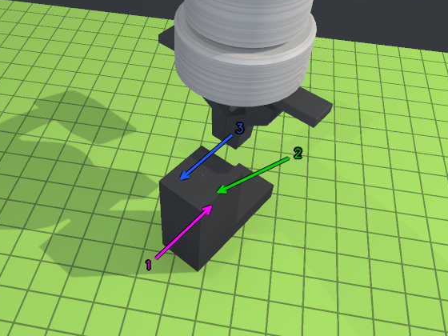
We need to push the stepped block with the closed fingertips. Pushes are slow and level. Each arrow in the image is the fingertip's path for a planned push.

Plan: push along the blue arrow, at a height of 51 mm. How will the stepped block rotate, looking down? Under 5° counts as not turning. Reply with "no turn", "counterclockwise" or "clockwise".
counterclockwise
